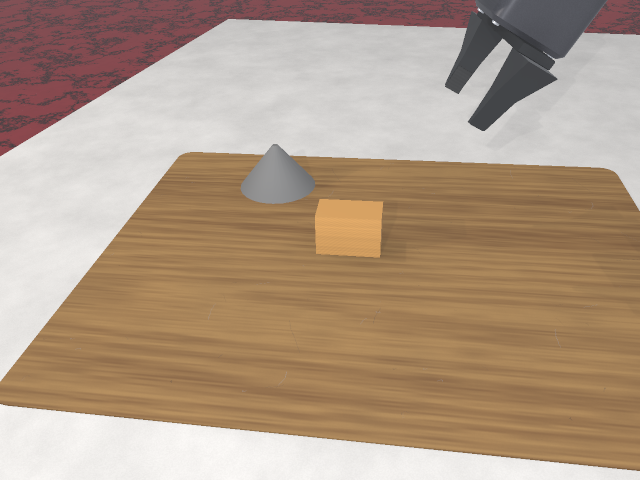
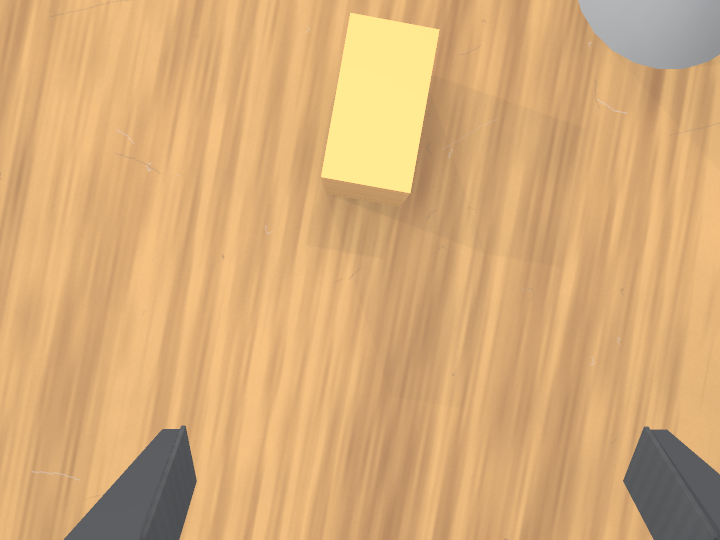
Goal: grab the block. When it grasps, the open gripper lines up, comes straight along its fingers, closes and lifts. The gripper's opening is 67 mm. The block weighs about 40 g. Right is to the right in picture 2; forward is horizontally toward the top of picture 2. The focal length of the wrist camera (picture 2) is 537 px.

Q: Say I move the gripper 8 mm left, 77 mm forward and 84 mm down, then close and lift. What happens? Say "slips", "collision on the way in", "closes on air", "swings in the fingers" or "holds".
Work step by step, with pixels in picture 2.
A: Open fingertips: [244, 110] and [462, 113]
Their height above the table: 26 mm
Way in: clear.
The fingers overlap it by 12 mm from their tips.
Width at the pads: 27 mm
Once gripped, the pads press on it about 5° from head-on.
Weight: about 40 g
Center of mass: [377, 119]
The pads can hold that.
Answer: holds
